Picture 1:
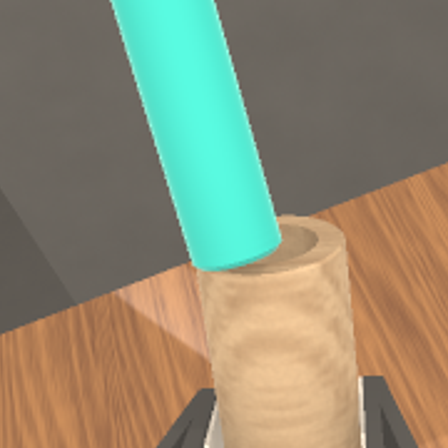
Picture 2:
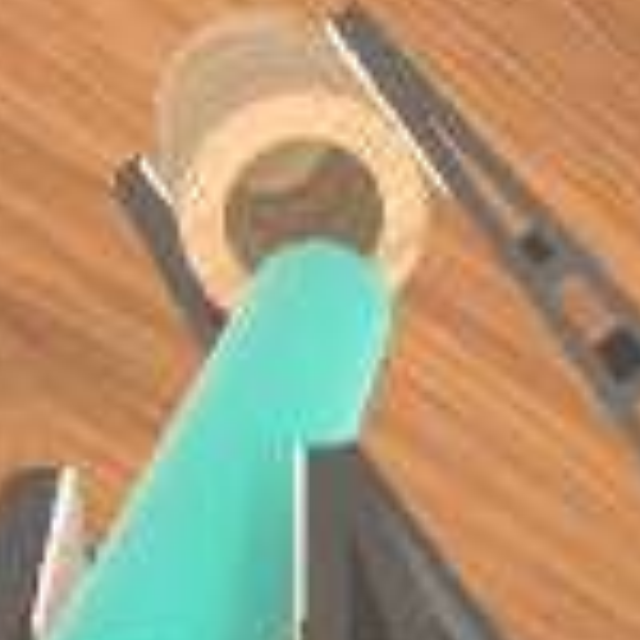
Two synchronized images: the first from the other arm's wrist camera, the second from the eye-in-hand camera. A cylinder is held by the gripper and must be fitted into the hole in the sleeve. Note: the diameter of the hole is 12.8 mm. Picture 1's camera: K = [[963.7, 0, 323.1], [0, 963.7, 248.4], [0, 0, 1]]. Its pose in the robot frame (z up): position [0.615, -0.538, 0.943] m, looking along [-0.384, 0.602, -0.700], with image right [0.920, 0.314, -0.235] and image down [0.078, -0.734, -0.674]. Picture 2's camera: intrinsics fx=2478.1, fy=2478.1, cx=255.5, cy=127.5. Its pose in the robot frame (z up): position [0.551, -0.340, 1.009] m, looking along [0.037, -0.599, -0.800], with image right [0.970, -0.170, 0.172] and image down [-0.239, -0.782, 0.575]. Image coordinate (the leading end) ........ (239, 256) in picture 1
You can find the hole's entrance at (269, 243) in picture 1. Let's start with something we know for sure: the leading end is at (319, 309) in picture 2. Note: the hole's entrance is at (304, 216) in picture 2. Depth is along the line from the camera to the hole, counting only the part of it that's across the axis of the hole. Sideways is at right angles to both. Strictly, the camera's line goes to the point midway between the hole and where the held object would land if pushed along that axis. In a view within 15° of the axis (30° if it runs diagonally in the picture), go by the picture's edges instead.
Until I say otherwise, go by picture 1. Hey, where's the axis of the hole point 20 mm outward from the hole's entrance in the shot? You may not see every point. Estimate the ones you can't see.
(251, 93)
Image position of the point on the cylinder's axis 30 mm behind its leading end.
(167, 16)
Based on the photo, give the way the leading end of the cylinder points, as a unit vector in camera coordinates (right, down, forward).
[0.26, 0.94, 0.24]
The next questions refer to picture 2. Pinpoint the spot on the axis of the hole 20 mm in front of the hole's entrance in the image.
(334, 286)
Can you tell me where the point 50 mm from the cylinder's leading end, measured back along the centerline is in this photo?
(223, 526)
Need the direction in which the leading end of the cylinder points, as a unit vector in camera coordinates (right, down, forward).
[0.14, -0.19, 0.97]
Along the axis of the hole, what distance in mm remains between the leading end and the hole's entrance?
1.3 mm
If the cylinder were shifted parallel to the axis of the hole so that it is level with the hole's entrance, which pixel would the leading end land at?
(317, 304)
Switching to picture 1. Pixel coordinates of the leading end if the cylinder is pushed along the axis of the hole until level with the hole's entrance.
(240, 266)
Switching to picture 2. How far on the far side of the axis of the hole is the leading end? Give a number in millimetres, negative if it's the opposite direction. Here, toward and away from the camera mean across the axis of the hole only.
7.1
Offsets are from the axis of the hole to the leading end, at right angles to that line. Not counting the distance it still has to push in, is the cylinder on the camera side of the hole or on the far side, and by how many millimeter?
On the far side, 7.1 mm.
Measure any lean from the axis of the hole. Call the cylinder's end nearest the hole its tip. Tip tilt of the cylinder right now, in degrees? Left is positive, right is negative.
-12°
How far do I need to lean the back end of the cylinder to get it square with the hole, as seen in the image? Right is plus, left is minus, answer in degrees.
12°
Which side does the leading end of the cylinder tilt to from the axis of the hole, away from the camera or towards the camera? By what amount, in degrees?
away, 6°
